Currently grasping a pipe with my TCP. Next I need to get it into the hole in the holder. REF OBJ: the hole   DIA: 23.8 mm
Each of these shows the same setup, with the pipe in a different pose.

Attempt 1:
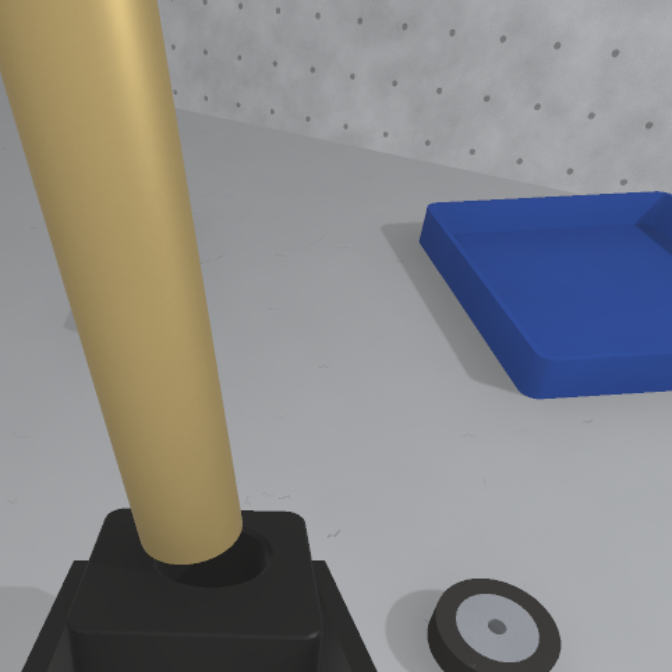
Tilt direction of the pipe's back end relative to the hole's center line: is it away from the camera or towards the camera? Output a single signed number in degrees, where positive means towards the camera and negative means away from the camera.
11
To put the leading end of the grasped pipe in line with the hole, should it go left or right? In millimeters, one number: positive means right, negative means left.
4
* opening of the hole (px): [210, 551]
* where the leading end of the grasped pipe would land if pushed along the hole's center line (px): [191, 551]

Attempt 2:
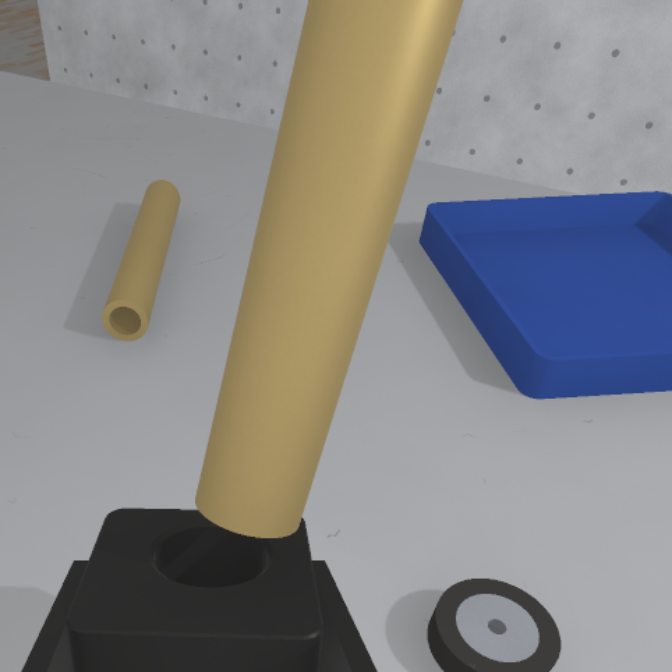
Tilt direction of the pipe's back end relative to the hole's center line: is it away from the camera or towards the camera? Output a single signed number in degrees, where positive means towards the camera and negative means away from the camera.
-2
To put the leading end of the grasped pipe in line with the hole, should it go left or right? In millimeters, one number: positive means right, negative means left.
-7
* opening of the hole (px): [210, 551]
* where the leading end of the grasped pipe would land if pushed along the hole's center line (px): [246, 555]

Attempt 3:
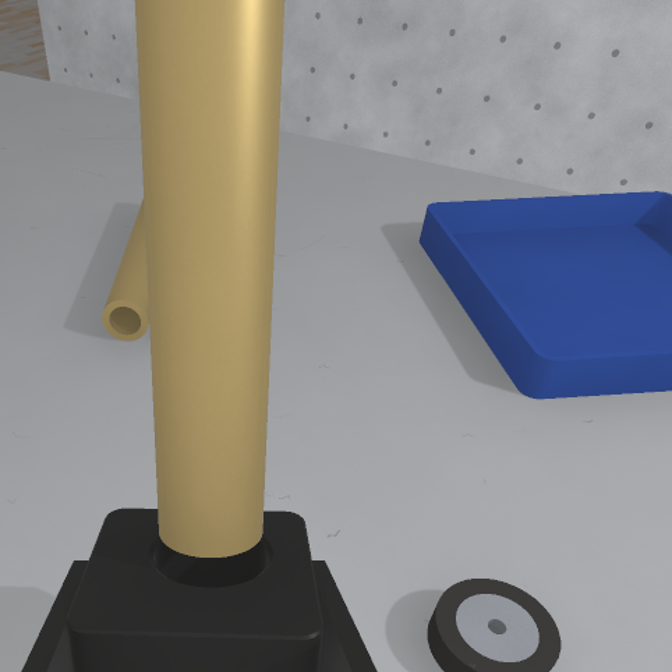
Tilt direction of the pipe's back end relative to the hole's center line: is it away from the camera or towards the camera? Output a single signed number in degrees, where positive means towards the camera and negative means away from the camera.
0
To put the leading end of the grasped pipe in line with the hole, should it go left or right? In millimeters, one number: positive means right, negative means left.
0
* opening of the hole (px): [210, 551]
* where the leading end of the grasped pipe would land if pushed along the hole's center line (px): [210, 551]

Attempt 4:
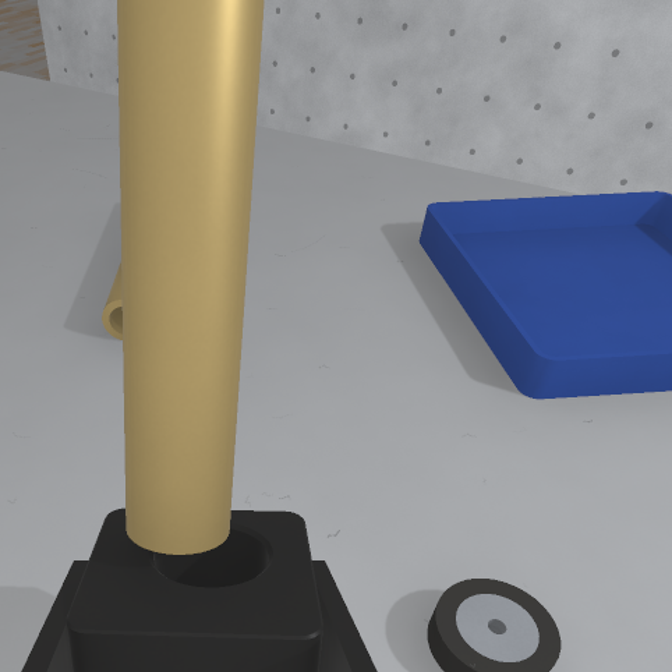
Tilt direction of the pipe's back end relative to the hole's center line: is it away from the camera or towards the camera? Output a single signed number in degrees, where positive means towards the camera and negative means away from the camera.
-1
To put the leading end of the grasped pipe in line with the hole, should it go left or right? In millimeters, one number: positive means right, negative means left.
7
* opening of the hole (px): [210, 551]
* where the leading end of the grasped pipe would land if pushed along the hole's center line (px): [178, 550]
